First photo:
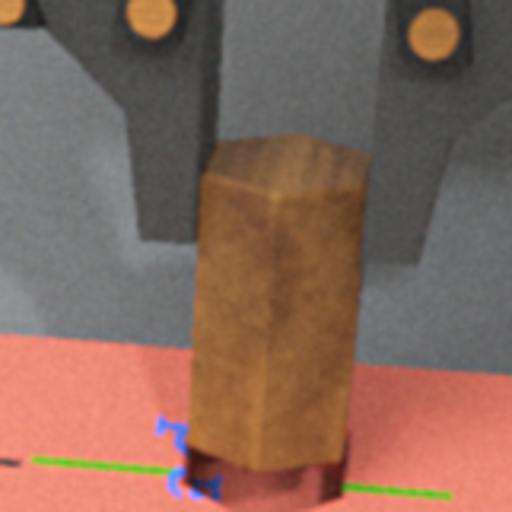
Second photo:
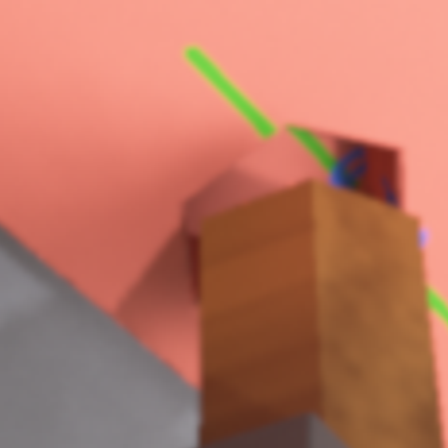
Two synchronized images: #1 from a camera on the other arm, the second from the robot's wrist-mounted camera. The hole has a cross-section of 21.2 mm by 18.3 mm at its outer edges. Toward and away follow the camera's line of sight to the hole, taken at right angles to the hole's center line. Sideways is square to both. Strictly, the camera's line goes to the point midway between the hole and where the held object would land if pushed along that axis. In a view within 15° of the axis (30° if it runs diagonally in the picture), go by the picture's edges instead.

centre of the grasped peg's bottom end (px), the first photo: [268, 435]
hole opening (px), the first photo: [266, 455]
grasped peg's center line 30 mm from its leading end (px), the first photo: [288, 177]
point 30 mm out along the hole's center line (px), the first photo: [280, 251]
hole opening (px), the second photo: [297, 227]
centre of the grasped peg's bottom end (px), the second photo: [309, 252]
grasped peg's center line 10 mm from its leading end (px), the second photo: [314, 359]
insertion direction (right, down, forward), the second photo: [-0.27, -0.46, 0.84]
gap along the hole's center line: 3 mm
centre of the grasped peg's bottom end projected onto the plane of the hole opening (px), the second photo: [297, 226]
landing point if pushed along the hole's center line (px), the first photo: [267, 455]
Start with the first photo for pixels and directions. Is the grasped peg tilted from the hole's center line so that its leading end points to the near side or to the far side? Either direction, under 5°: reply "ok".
near side
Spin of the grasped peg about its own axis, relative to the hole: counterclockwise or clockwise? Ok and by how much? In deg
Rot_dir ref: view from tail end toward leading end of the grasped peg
clockwise, 3°
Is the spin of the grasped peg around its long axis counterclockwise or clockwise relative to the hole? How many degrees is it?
clockwise, 3°
